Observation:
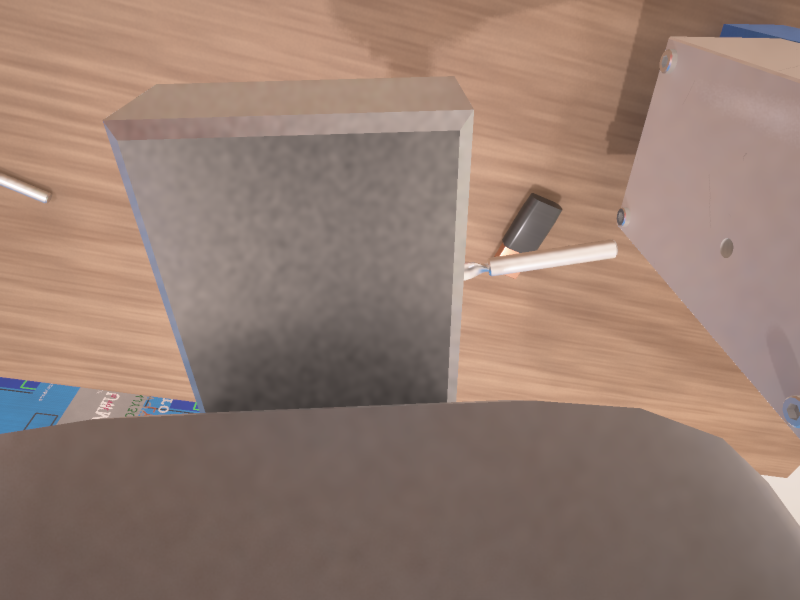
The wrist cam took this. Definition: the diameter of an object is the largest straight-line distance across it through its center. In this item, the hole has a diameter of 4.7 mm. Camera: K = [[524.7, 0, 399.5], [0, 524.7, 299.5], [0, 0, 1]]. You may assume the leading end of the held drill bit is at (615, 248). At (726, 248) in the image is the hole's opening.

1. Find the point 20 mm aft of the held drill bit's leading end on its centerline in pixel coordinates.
(528, 261)
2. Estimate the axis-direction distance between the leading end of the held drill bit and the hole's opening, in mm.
27
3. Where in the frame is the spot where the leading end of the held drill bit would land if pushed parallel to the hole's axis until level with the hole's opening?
(726, 248)
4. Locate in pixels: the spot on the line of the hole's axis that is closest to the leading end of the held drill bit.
(615, 248)
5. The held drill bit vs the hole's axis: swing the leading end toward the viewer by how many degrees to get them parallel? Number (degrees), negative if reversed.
-6
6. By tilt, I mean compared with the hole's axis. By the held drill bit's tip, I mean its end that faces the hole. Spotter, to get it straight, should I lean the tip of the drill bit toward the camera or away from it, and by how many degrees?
Away from the camera, 6°
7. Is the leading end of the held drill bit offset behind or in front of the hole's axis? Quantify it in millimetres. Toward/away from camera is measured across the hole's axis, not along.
0 mm
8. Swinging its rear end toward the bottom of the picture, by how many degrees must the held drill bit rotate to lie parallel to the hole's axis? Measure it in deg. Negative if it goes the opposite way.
-9
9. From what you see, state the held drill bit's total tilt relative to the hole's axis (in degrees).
11
